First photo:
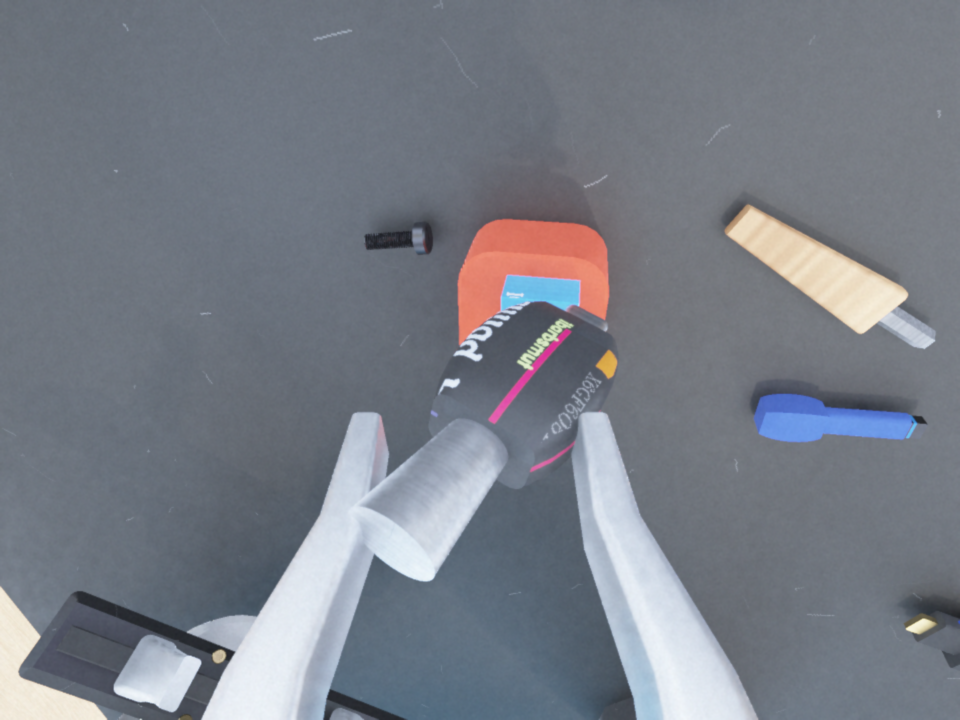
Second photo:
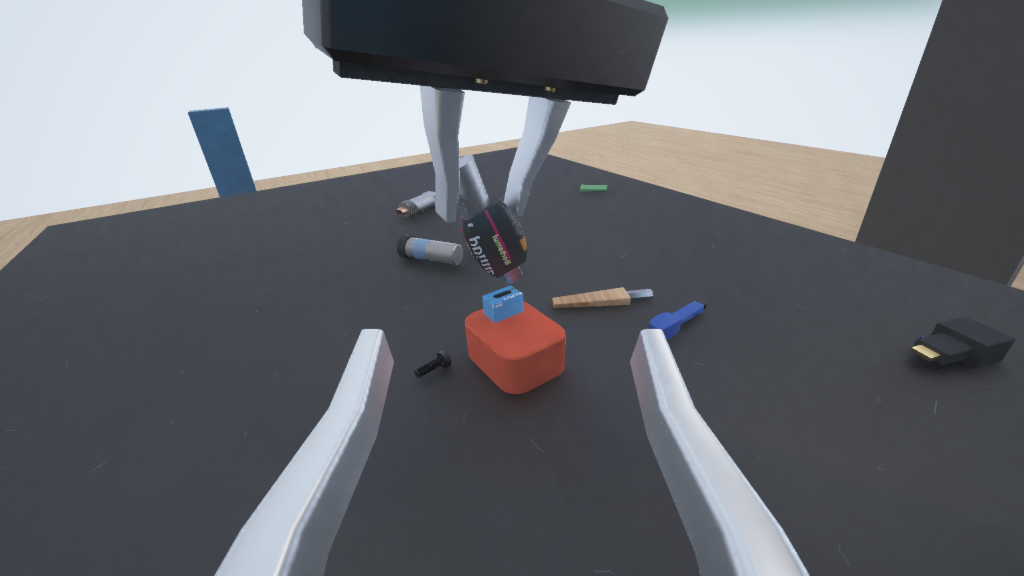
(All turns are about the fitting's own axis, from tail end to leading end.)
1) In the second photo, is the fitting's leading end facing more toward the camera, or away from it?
away

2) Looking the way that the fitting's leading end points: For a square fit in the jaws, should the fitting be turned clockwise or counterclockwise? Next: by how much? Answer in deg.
counterclockwise, 13 deg

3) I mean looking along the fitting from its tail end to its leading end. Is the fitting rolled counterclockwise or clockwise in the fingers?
clockwise

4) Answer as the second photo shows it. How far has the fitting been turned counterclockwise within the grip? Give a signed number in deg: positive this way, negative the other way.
-13

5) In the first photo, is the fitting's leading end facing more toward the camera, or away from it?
away
